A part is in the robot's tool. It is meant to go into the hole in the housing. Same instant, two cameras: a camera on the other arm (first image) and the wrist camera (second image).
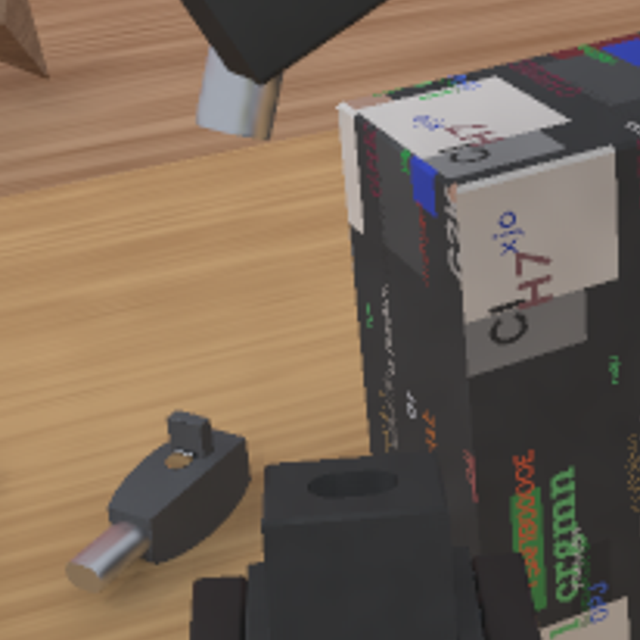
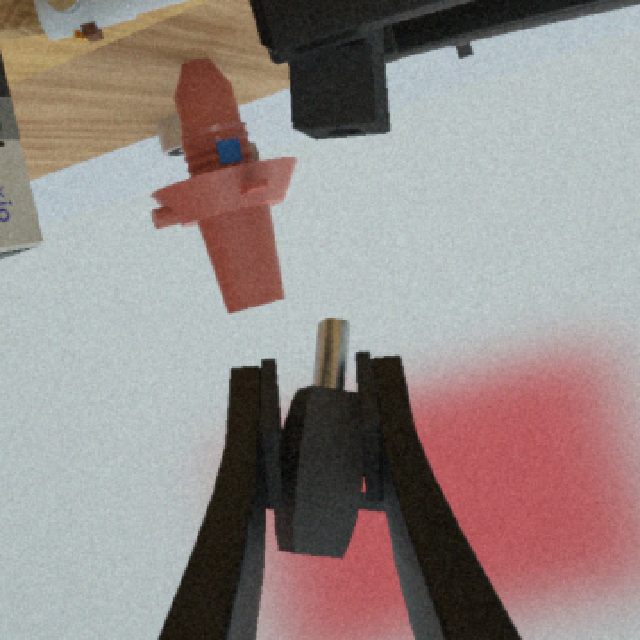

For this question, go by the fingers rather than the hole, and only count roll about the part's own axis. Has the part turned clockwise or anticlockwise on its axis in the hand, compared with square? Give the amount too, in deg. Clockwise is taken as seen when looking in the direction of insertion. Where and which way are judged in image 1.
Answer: Clockwise, 20.3 degrees

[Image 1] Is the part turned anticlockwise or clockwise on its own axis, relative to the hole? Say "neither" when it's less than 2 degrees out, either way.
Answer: Clockwise

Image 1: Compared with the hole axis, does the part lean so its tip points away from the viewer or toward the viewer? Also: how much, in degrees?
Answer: Toward, 6.8 degrees

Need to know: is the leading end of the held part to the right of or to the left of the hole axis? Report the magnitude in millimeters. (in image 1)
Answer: Left, 8 mm

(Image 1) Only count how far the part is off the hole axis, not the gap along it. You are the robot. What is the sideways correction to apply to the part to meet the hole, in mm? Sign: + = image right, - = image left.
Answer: +8 mm

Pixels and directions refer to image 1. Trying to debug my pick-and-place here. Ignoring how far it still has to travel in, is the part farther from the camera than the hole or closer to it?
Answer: Farther

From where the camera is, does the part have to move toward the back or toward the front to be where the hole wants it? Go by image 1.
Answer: front

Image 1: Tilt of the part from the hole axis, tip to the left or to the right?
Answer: Left

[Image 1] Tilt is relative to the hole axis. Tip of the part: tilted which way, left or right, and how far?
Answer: 15.7° to the left
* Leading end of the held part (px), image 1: (232, 132)
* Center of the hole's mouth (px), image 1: (353, 483)
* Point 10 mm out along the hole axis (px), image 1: (344, 365)
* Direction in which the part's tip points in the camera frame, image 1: [-0.20, 0.98, 0.07]
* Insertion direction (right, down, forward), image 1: [0.06, 0.98, 0.21]
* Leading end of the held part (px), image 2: (334, 322)
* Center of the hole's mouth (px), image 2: (343, 131)
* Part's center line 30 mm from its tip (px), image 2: (313, 528)
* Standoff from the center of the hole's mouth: 29 mm
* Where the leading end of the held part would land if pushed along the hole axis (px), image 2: (322, 140)
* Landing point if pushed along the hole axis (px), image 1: (260, 468)

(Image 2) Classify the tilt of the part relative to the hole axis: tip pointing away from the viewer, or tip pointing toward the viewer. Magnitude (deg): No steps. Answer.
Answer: Away, 14.1 degrees

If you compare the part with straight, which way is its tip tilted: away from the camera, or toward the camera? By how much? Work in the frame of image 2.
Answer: Away from the camera, 14.1 degrees
